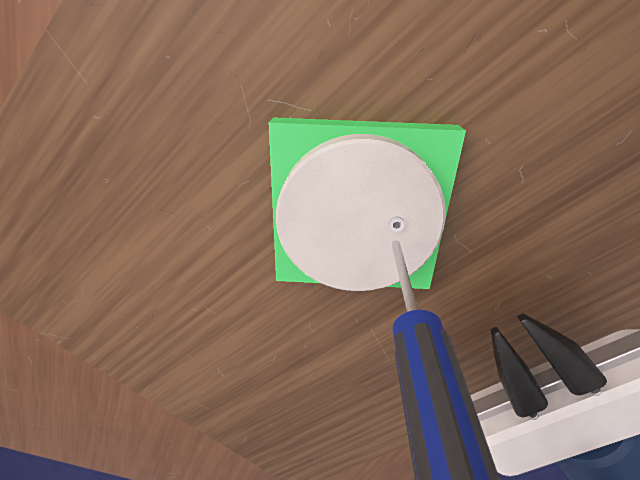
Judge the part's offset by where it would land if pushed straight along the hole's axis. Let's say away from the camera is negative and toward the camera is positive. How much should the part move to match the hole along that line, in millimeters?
+1.3 mm
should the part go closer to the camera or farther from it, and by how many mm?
closer to the camera, 1.3 mm
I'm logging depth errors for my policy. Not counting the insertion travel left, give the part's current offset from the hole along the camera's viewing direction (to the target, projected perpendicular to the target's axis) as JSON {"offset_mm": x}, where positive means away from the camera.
{"offset_mm": 1.3}
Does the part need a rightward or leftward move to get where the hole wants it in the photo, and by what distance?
Rightward, 2.9 mm
